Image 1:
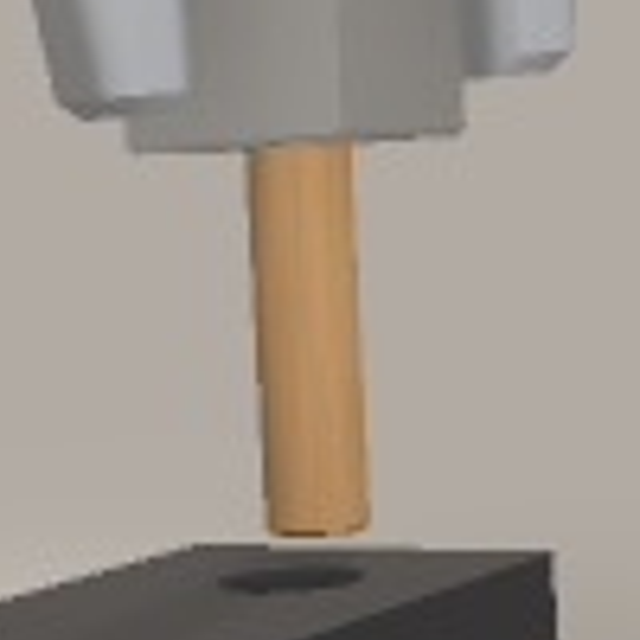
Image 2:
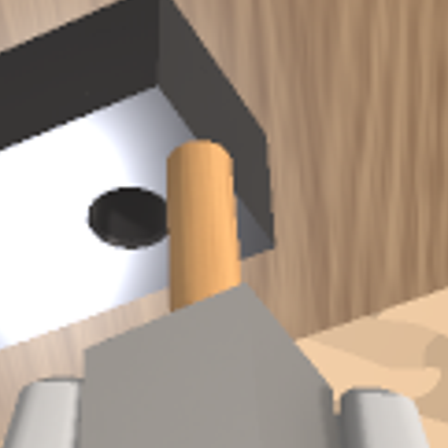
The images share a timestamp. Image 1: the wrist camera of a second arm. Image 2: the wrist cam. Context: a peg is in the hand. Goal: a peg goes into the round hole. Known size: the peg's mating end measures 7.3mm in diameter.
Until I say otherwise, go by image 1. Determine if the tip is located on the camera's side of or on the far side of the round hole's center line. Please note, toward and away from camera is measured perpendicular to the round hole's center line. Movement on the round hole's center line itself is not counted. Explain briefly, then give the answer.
Image 1: tip at (318, 531), round hole at (291, 579)
Image 2: tip at (198, 162), round hole at (130, 218)
Let g be the gap along the axis, d the offset away from image 1's camera, and s the offset to the right in image 1
s ≈ 2.1 mm
In image 1 it looks 3.3 mm out along the axis: 0.99 g + 0.16 d = 3.3
In image 2 it looks -6.4 mm out along the axis: 0.73 g - 0.62 d + 0.29 s = -6.4
Solving: g = 1.3 mm, d = 12.8 mm
So: far side
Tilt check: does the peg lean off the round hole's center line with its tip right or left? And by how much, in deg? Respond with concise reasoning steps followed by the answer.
Tip at (318, 531)
30 mm back along its center line: (295, 99)
If it were straight, that would be at (286, 99)
The difference has a component of 8.7 px right
At about 14.59 px/mm, that's 8.7 / 14.59 = 0.6 mm
Its tail end leans asin(0.6 / 30) = 1° that way, so its tip points left
So: left, 1°
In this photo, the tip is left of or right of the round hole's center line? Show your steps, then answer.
Tip at (318, 531), round hole at (291, 579)
Gap along the axis ≈ 1.3 mm
Pushed straight in, it lands at (319, 548)
Its miss has a component of 30.6 px right
Scale that way ≈ 14.77 px/mm
Offset = 30.6 / 14.77 = 2.1 mm
So: right
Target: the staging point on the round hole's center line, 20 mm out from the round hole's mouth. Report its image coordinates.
(268, 276)
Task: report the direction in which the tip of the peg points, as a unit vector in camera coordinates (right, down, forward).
[0.06, 0.99, 0.10]
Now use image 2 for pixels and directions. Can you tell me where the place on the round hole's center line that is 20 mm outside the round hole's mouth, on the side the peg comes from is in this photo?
(123, 363)
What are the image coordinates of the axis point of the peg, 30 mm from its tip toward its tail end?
(211, 393)
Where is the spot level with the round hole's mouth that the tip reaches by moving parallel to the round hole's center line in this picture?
(198, 154)
